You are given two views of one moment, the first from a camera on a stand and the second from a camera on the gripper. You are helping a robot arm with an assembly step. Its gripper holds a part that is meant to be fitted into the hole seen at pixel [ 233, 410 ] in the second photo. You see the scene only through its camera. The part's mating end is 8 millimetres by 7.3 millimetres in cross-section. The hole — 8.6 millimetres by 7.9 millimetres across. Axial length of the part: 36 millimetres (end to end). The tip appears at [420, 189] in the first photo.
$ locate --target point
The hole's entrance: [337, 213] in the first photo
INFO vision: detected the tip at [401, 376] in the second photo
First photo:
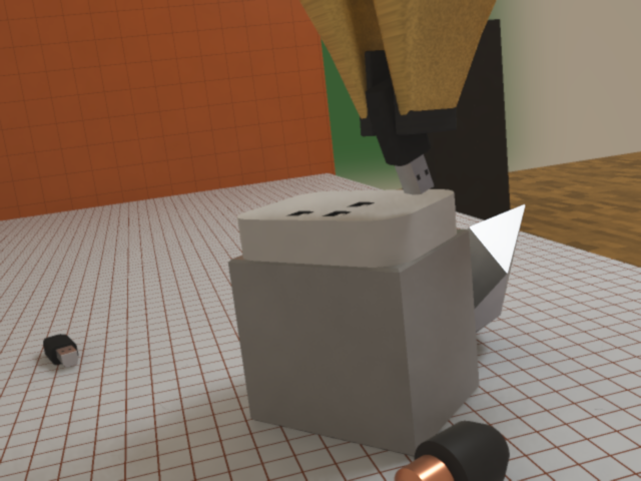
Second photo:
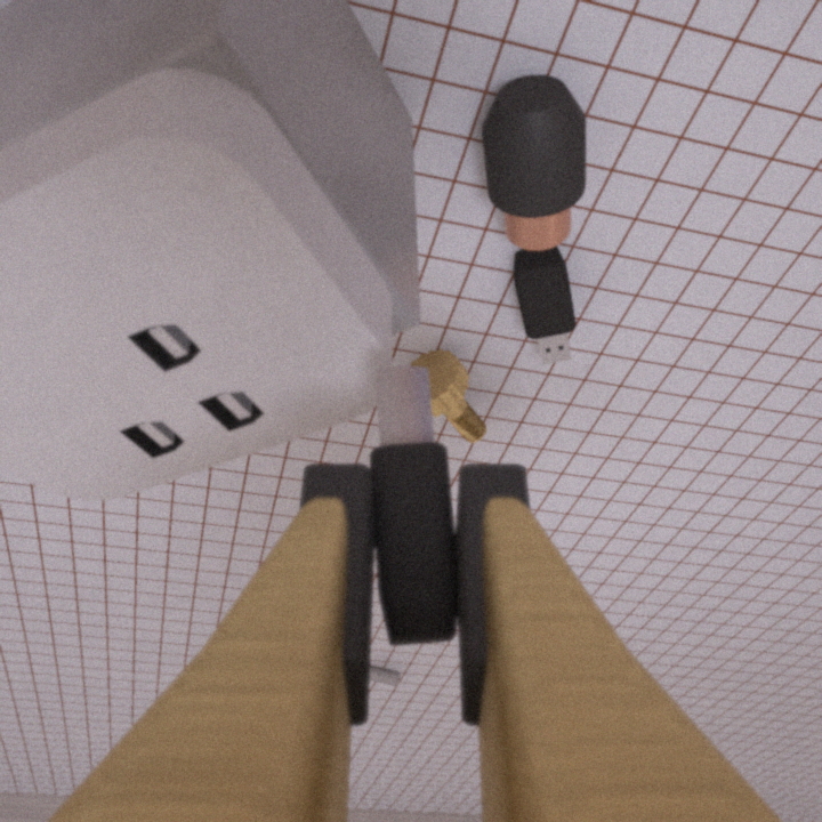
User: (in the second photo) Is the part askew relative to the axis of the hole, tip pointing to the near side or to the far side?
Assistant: near side
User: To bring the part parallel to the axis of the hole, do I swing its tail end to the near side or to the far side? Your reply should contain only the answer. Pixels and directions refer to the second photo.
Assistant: near side
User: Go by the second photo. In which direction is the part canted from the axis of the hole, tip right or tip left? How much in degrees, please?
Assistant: left, 5.7°
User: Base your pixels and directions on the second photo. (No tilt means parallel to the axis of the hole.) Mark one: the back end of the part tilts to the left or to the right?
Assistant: right
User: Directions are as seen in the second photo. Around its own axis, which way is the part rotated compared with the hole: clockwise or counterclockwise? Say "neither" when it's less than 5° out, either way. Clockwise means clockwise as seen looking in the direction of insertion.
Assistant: clockwise
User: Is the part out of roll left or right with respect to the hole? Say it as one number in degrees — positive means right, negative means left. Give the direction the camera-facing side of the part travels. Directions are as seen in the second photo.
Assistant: 26.2
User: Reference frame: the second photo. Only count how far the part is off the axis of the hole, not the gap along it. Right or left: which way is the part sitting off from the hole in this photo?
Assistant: right
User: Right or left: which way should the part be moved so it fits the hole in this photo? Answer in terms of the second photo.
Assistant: left
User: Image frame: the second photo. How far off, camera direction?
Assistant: 19.4 mm too close to the camera.
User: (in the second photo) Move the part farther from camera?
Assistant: Yes
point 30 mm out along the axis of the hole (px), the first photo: [328, 127]
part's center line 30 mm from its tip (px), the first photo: [390, 103]
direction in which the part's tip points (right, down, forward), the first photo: [0.36, 0.84, 0.40]
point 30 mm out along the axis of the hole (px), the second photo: [209, 576]
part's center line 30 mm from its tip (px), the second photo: [418, 590]
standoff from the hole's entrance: 7.8 mm
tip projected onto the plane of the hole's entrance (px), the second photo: [400, 337]
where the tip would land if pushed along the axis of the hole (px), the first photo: [422, 212]
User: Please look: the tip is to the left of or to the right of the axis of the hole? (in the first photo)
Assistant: right
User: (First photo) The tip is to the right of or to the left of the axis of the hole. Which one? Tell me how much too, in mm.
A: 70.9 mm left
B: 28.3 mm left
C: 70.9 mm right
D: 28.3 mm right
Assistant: D
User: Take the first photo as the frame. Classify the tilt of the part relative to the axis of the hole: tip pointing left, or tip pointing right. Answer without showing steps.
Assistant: right
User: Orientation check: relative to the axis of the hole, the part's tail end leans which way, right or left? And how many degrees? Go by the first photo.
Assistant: left, 14.2°
